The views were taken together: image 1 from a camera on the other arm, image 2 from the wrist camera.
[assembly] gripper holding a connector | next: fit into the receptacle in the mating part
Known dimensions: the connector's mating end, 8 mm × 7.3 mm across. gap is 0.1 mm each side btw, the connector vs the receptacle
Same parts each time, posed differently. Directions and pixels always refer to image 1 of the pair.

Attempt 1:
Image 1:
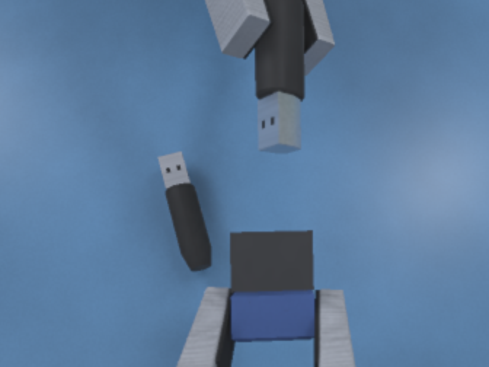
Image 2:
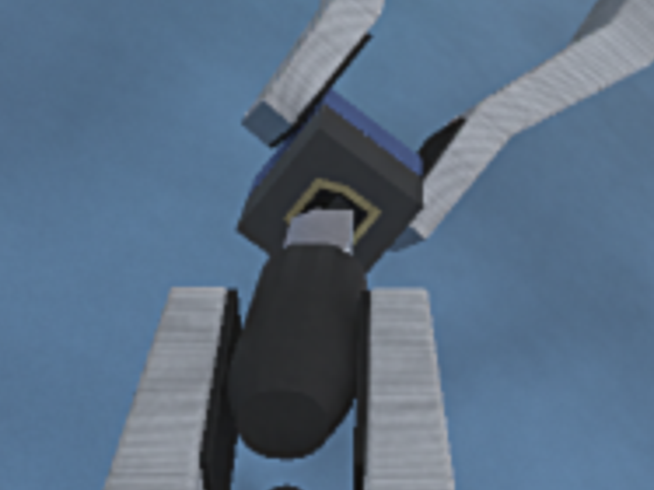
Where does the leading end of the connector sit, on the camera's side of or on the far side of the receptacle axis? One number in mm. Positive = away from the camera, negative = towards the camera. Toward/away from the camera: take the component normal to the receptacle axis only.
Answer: -4

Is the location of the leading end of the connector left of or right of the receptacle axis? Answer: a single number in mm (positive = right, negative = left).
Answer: 2

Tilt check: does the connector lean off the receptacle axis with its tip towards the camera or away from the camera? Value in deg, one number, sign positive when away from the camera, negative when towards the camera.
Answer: -2

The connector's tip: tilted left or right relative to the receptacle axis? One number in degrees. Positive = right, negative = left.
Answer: 0

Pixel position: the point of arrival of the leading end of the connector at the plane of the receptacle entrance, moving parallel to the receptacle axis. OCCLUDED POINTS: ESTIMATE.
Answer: [283, 231]

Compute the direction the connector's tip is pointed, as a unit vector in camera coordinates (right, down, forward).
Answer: [0.02, 1.00, -0.05]

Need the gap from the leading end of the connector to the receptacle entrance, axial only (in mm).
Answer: 19 mm

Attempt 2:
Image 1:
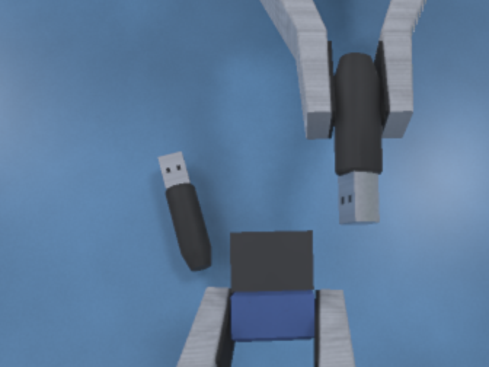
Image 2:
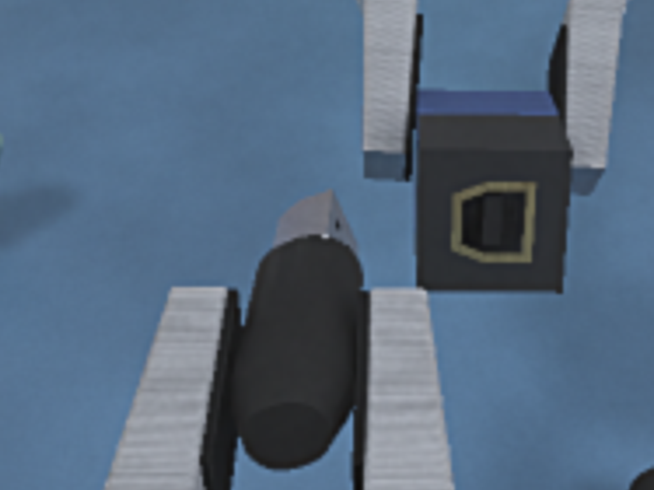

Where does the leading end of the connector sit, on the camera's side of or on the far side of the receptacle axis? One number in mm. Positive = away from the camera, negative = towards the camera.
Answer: 1

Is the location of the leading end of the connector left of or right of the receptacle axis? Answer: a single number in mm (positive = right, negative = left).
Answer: 21

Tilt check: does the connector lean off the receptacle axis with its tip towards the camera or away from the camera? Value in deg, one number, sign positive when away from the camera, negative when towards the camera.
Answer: -2

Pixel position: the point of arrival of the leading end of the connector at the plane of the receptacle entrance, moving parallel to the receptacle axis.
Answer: [360, 229]

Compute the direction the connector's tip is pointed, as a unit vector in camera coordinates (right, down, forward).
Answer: [0.02, 1.00, -0.05]

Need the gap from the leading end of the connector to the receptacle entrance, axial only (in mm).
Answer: 1 mm

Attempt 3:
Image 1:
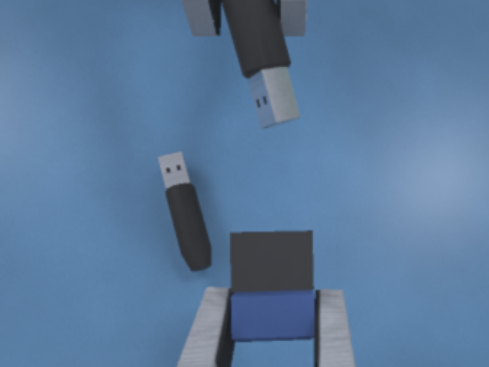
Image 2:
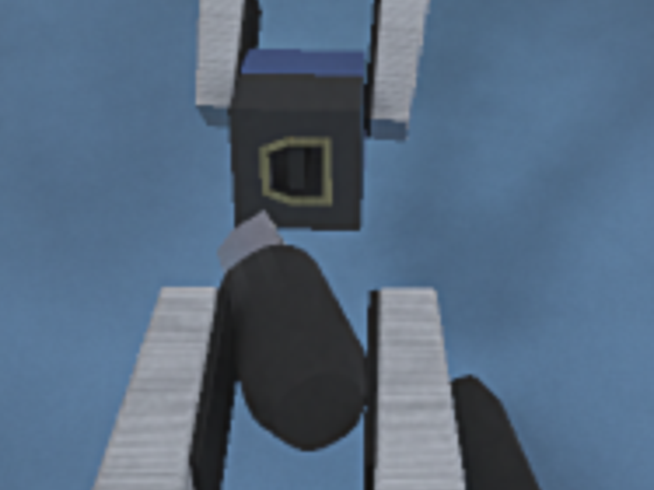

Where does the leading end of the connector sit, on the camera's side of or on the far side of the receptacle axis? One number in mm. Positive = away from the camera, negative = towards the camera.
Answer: -2

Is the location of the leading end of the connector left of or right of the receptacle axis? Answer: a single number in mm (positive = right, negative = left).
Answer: 3

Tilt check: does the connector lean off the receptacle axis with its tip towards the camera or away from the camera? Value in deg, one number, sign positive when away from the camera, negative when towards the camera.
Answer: 10

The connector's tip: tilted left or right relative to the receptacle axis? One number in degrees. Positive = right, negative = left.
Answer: 15

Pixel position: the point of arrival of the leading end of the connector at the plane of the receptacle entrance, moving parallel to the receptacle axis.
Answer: [284, 231]

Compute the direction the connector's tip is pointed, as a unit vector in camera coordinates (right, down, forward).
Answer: [0.26, 0.95, 0.18]

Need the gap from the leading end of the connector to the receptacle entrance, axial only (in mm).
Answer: 25 mm

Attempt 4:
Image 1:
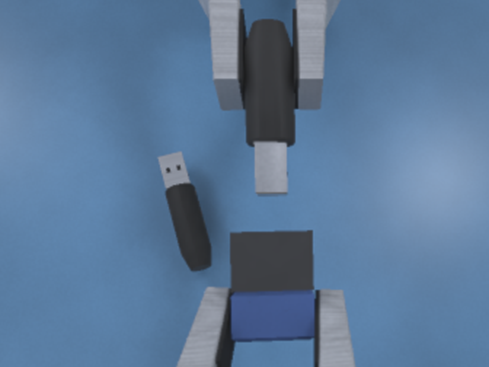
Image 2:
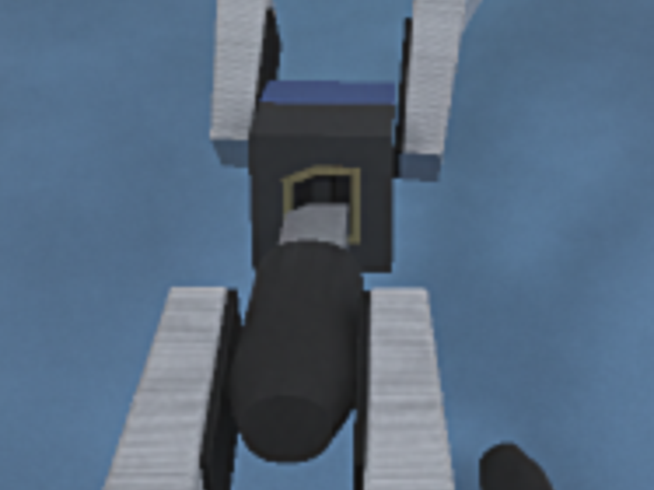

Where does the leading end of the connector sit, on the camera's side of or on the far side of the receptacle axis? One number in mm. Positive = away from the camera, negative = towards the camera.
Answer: 0

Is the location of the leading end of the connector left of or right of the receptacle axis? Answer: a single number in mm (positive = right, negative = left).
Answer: 0

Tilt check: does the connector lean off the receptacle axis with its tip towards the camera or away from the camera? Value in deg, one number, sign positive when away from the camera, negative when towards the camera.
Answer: 0

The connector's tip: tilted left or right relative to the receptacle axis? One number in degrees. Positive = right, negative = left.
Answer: 0

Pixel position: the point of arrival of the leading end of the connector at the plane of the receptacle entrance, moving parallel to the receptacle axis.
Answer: [272, 231]

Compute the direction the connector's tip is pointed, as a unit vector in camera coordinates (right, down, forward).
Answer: [0.02, 1.00, -0.01]

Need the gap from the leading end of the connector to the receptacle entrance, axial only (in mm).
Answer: 9 mm
